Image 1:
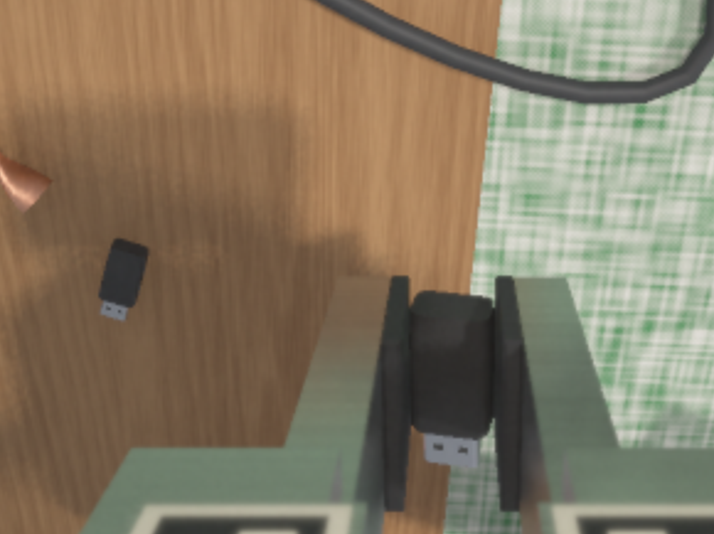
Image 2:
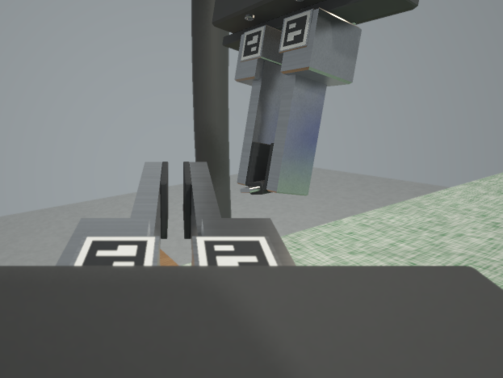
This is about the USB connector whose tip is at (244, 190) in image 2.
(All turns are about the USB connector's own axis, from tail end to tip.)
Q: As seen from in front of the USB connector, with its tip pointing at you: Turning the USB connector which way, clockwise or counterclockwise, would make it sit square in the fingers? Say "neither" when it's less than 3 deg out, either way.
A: Clockwise
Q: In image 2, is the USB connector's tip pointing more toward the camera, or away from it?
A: Toward
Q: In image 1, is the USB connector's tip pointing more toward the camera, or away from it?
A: Away
